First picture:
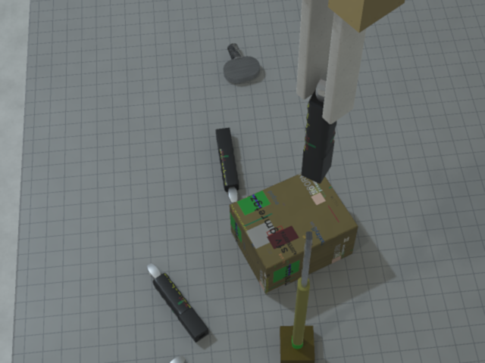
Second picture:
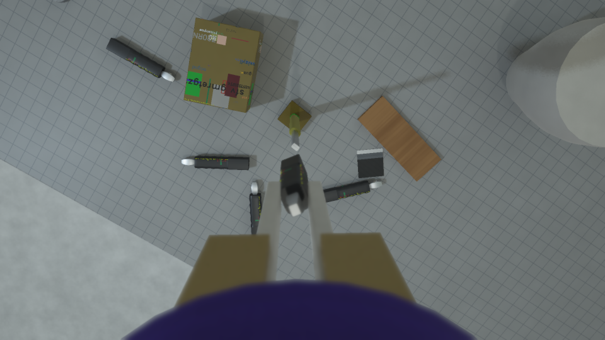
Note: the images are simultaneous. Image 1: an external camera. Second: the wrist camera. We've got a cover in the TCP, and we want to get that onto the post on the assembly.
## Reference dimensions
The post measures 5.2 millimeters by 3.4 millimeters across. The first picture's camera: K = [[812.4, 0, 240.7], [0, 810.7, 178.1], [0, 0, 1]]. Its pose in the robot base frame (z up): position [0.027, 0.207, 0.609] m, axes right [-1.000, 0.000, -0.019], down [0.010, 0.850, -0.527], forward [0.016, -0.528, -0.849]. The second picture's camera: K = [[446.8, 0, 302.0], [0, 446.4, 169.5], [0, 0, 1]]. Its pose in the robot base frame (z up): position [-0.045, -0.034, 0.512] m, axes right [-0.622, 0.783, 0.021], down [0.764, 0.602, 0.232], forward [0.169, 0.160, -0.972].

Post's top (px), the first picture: x=309, y=235
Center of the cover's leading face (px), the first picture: x=316, y=170
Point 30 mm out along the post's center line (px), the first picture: x=312, y=208
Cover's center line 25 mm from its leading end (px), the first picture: x=319, y=140
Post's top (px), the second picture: x=295, y=147
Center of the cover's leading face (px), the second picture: x=294, y=167
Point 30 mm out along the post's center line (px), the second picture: x=295, y=156
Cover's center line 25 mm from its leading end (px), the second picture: x=294, y=179
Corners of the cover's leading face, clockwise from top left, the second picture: x=280, y=160, x=299, y=153, x=307, y=174, x=289, y=181
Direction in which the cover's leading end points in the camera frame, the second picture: [-0.02, -0.23, 0.97]
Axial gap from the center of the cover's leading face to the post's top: 64.0 mm
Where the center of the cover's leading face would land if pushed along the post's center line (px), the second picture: x=294, y=145
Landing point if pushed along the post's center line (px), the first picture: x=309, y=233
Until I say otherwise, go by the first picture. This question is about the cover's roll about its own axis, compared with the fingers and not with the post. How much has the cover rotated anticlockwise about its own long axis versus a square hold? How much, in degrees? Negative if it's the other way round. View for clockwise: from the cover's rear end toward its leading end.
+21
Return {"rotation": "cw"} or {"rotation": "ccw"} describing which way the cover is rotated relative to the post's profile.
{"rotation": "cw"}
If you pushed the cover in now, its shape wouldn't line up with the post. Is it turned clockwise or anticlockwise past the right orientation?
It's turned clockwise past it.
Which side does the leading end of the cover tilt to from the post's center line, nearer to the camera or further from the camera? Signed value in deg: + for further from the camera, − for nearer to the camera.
0
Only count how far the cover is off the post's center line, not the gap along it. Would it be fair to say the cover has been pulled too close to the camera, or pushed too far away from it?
pushed
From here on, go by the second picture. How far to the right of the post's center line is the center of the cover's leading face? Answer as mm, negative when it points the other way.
-1.0
